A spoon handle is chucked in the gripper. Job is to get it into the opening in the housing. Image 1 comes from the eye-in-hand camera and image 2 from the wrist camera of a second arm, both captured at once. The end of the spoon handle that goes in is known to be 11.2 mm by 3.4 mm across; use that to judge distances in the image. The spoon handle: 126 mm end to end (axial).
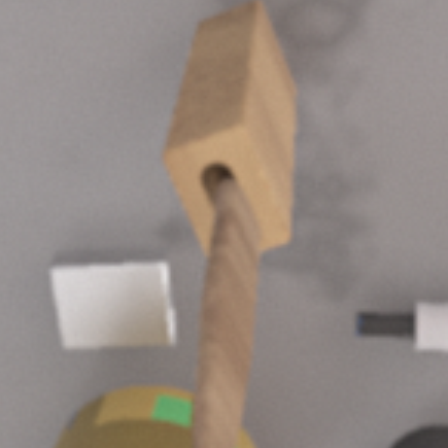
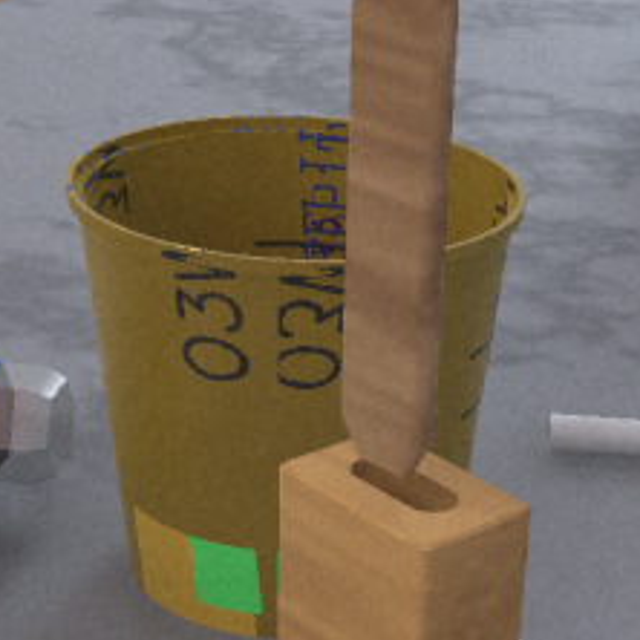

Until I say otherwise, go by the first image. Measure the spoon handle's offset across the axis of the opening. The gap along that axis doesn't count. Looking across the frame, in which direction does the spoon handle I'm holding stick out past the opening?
To the right.
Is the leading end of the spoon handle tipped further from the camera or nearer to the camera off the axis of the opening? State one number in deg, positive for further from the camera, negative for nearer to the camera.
+1
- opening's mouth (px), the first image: (226, 198)
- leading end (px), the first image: (240, 199)
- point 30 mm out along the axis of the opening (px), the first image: (213, 286)
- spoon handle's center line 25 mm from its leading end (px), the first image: (233, 269)
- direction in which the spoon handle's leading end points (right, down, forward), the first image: [0.10, -0.47, 0.88]
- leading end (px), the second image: (385, 463)
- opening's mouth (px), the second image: (404, 484)
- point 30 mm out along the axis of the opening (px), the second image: (418, 187)
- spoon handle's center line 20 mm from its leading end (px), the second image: (393, 267)
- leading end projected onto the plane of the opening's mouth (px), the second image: (384, 493)
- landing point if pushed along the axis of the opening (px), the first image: (241, 191)
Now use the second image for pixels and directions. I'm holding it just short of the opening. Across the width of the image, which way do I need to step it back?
To the right.
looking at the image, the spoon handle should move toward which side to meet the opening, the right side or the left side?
the right side
